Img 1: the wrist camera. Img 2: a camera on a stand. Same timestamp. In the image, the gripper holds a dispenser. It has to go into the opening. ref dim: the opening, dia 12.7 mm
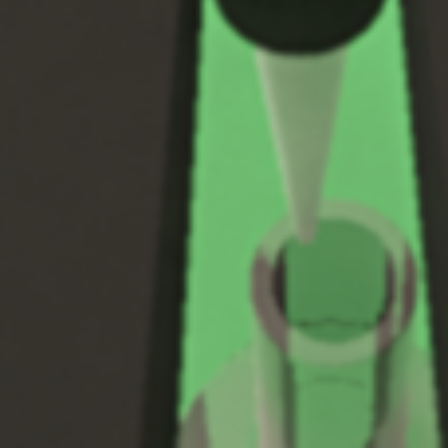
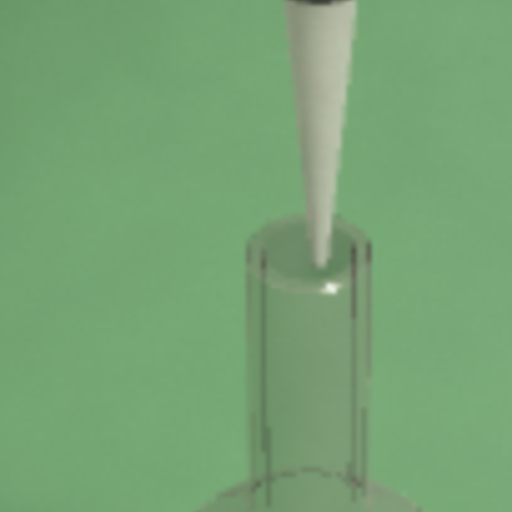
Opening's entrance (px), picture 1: [334, 279]
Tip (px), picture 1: [305, 234]
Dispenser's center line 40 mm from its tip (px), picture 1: [301, 26]
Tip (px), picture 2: [319, 262]
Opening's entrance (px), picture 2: [308, 250]
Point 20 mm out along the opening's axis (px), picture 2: [308, 134]
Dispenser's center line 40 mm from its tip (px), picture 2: [320, 20]
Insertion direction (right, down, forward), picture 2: [0.03, 0.73, 0.68]
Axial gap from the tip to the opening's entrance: 1.7 mm
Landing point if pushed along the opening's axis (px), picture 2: [319, 272]
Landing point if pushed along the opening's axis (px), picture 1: [305, 241]
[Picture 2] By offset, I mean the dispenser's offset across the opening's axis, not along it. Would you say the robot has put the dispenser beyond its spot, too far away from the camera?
No
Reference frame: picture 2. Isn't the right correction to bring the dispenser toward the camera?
No
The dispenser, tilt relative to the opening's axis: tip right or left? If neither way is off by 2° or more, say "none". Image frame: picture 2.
none
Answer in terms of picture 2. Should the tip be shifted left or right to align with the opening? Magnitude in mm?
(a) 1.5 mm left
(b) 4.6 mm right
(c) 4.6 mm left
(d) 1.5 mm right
a
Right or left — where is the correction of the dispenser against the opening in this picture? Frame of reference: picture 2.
Left
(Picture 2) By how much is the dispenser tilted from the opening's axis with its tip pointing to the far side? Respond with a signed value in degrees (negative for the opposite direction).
0
